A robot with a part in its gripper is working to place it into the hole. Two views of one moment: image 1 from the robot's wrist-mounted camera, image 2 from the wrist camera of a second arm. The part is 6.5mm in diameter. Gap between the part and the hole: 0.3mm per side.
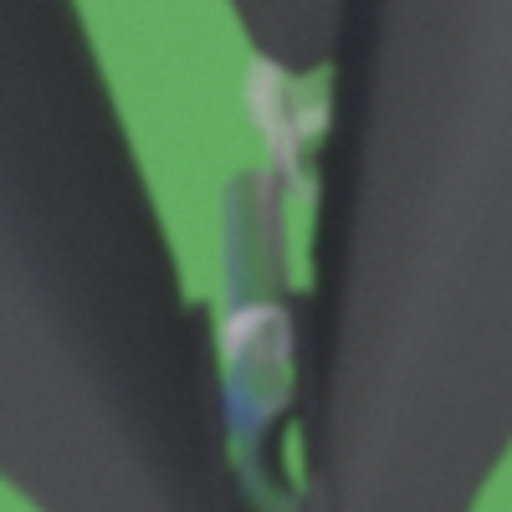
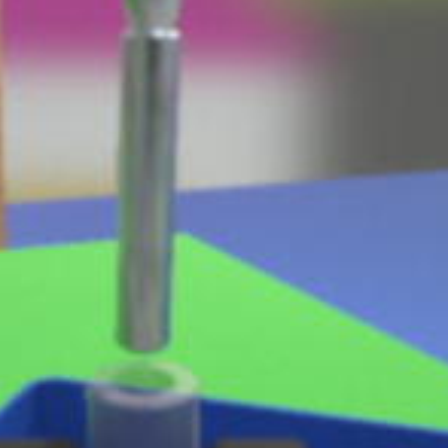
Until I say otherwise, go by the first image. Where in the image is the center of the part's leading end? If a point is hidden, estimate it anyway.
[252, 193]
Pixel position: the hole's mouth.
[327, 157]
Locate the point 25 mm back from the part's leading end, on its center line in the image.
[258, 289]
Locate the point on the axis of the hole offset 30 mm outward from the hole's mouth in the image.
[361, 274]
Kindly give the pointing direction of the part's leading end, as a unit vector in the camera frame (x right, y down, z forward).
[0.00, -0.60, 0.80]
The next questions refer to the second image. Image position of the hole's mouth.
[143, 380]
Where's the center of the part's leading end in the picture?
[142, 346]
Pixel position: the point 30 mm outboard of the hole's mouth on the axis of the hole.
[143, 101]
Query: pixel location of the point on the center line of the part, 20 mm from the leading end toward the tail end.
[147, 178]
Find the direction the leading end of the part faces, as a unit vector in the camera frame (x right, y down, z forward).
[-0.03, 0.97, 0.25]
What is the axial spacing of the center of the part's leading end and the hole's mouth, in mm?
0.2
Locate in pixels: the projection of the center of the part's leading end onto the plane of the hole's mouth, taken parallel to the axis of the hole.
[142, 347]
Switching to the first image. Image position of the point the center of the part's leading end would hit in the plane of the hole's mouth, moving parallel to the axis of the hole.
[252, 192]
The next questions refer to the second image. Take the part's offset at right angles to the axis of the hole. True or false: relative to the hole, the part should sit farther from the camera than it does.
False
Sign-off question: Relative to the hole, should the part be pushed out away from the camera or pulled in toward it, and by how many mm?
In toward the camera, 9.1 mm
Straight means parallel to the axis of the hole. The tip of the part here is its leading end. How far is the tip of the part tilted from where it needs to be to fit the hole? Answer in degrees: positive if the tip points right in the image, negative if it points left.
-1.5°
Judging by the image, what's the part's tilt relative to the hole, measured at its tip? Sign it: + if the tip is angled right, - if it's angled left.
-1.5°
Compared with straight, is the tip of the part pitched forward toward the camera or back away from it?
The tip is pitched forward toward the camera.
